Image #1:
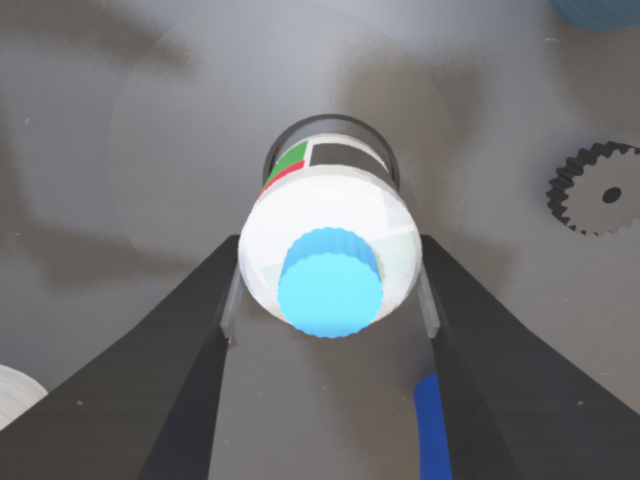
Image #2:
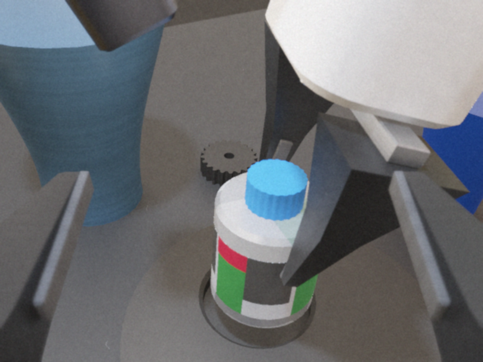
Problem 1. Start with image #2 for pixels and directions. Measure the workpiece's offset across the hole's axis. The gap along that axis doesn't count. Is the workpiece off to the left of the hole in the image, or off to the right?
It's off to the right.
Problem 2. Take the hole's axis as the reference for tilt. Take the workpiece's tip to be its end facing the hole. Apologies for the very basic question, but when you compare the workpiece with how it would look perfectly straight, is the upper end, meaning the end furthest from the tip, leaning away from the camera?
Yes
